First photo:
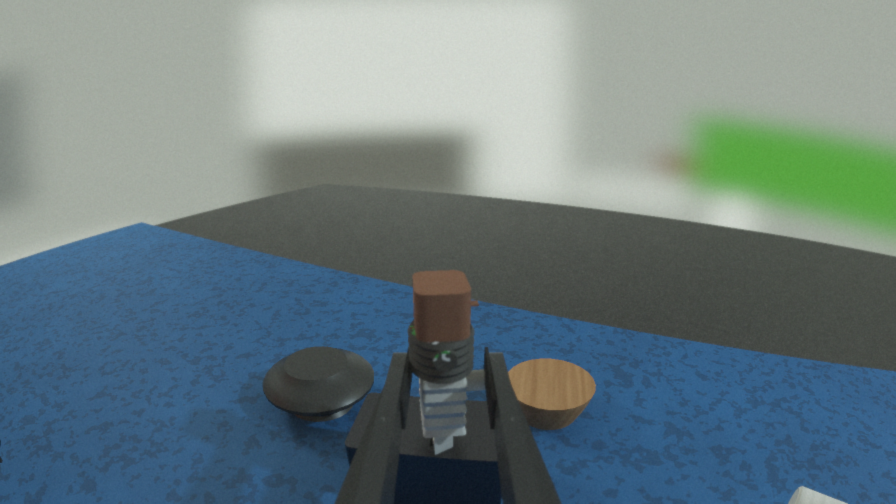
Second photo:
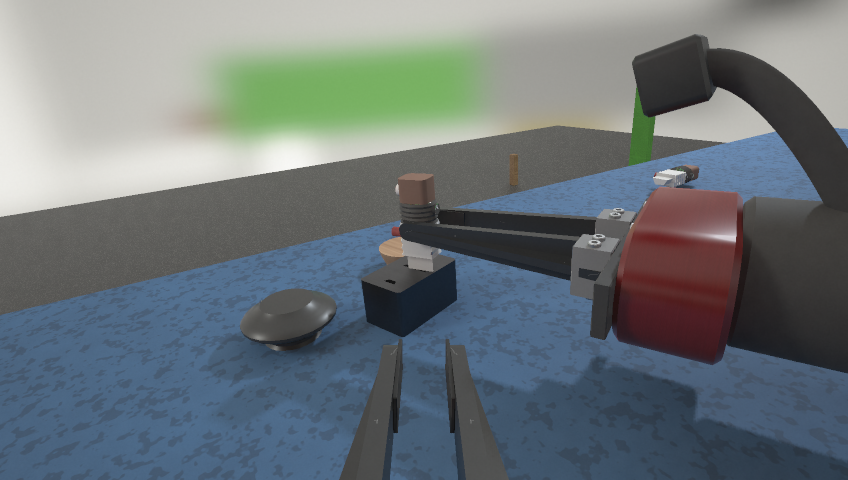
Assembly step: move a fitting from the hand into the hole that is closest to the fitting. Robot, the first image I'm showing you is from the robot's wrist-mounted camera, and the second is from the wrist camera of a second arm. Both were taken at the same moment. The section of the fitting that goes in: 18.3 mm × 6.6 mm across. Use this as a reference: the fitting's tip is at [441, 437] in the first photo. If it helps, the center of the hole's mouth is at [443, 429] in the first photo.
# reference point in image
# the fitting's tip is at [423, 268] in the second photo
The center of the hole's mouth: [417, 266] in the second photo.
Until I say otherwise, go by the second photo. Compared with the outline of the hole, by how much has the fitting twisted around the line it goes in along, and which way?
Anticlockwise, 13°.

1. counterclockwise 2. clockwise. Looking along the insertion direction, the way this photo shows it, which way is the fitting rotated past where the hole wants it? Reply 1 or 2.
1
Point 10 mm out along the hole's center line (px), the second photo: [416, 252]
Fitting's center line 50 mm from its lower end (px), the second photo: [417, 194]
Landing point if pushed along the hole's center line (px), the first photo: [441, 438]

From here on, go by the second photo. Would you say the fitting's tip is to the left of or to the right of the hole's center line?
Right

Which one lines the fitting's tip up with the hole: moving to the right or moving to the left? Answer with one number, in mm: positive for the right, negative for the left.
-3.7
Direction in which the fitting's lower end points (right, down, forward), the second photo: [0.07, 0.93, 0.37]
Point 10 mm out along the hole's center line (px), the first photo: [442, 409]

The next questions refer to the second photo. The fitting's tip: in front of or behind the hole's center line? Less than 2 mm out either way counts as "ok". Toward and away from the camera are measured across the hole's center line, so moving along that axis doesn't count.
In front

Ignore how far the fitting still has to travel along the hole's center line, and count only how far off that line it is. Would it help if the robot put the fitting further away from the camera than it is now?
Yes
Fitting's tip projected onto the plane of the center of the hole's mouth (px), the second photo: [423, 268]
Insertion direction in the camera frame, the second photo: [0.07, 0.93, 0.37]

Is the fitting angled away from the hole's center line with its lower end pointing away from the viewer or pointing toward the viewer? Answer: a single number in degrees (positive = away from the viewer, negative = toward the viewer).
0
